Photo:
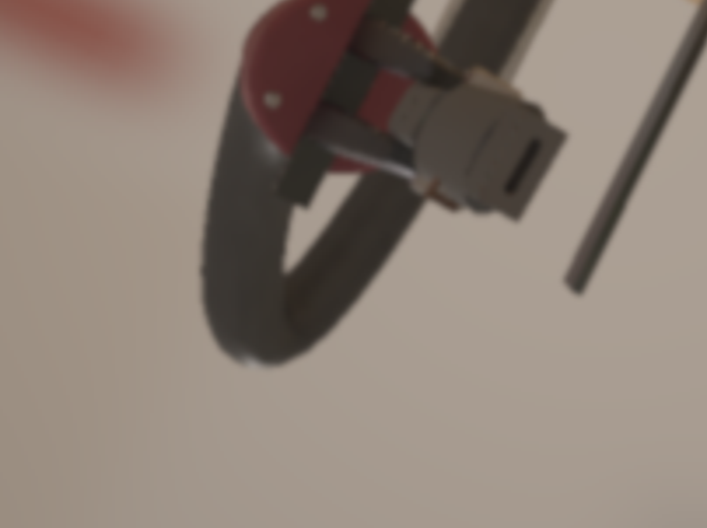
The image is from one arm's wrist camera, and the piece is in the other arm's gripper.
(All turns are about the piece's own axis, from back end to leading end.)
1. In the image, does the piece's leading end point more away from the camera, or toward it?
Toward

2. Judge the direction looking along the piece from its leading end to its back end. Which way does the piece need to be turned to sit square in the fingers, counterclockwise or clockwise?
Counterclockwise

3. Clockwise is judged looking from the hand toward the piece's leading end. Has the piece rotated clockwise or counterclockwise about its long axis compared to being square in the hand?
Counterclockwise
